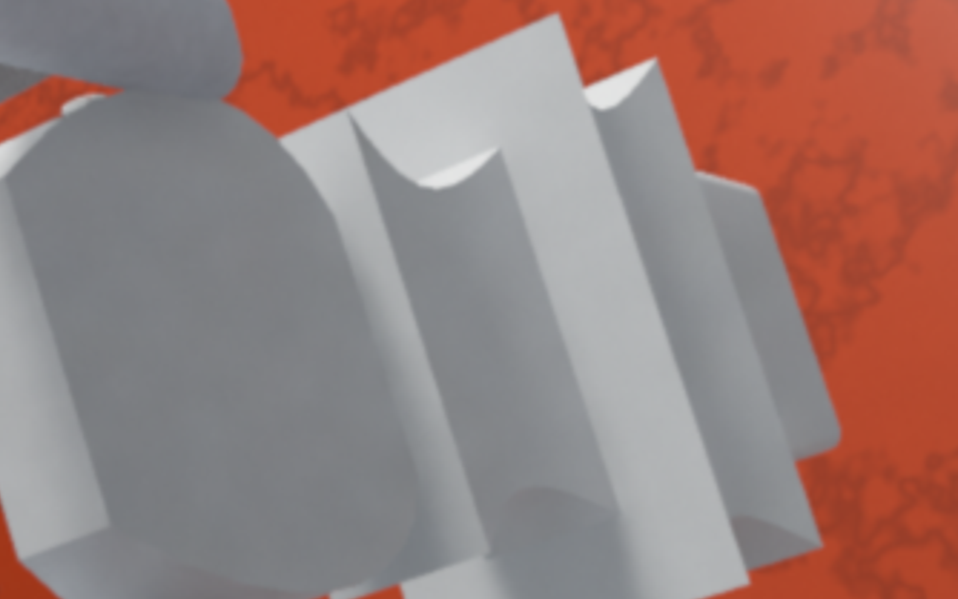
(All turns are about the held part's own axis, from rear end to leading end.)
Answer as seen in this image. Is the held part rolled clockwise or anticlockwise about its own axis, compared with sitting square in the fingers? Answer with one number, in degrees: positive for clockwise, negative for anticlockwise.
-18
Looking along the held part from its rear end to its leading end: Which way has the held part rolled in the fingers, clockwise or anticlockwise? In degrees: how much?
18° anticlockwise
